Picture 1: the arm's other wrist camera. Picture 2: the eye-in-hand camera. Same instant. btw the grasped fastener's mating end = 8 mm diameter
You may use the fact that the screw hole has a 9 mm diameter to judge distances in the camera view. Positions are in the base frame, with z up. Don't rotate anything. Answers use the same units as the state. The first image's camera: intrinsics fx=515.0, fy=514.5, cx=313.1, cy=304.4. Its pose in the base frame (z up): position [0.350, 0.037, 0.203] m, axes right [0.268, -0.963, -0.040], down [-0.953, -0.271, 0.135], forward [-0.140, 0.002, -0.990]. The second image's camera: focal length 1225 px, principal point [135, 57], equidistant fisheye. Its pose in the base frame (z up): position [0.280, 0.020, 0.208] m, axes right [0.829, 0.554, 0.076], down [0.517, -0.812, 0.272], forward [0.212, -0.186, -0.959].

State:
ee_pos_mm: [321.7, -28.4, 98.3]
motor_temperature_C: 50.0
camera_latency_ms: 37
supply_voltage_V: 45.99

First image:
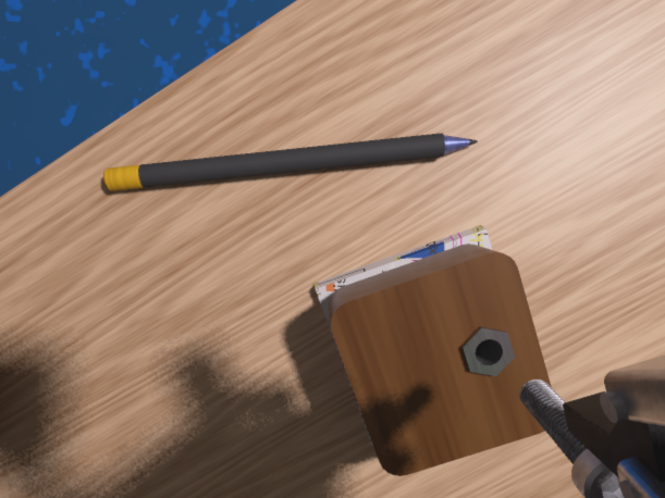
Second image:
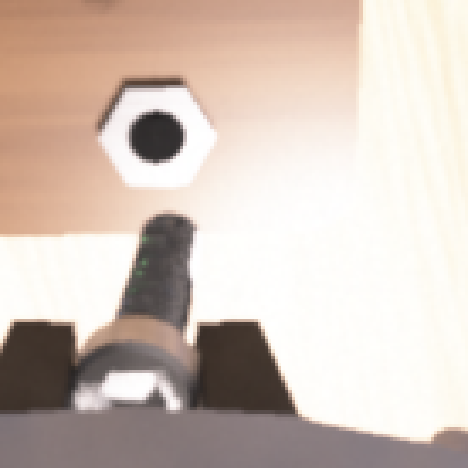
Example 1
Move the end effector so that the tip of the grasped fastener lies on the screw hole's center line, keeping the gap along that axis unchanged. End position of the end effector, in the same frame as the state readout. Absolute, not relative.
[320.9, -29.2, 98.2]

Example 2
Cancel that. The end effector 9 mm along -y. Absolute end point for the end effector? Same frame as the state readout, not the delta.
[321.7, -37.4, 98.3]
